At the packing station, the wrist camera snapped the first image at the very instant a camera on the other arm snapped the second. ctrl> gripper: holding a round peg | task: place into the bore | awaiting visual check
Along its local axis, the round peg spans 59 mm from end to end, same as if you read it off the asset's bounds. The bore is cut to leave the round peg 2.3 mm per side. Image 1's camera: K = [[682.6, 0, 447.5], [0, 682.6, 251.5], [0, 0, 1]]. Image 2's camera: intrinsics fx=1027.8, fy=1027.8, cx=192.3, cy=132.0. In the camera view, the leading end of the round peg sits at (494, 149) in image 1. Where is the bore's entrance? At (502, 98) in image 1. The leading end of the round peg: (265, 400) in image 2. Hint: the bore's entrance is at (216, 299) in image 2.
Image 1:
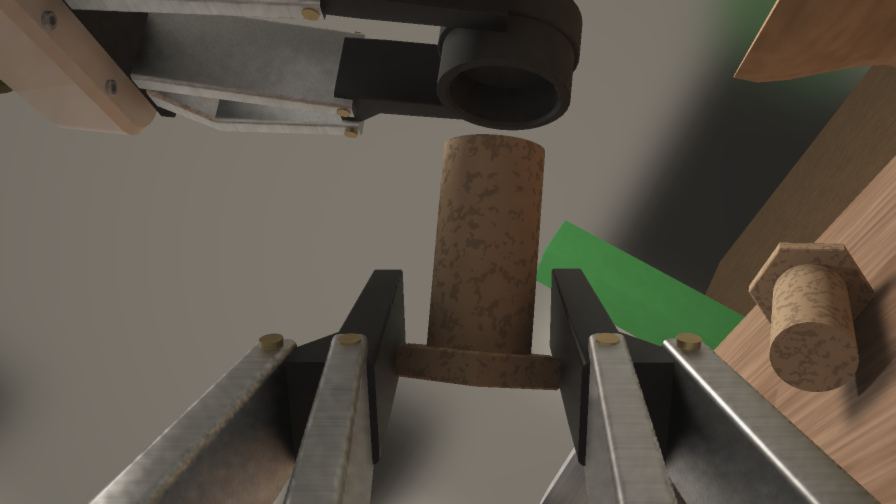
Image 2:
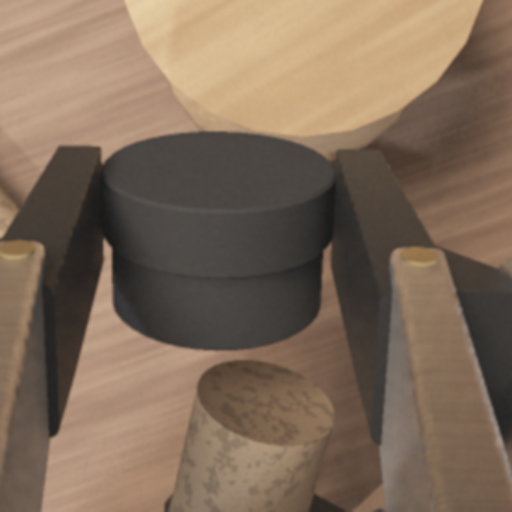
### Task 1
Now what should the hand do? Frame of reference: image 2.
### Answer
Swing the round peg's back end 11° right and 2° towards the camera, pivoting on its tip. Shift the round peg 9.5 mm left. Then push it straight in.
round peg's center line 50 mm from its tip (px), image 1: (479, 342)
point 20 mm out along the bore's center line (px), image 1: (494, 163)
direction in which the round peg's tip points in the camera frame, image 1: [0.08, -0.99, 0.12]
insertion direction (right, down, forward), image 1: [0.13, -0.95, 0.30]
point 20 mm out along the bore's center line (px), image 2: (215, 395)
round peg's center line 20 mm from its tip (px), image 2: (244, 485)
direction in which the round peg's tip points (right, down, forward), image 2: [0.19, -0.92, -0.34]
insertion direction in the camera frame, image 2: [0.01, -0.95, -0.31]
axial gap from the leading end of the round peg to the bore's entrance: 20.6 mm
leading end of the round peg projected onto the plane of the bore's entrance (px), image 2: (268, 301)
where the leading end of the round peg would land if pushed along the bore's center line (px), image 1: (502, 80)
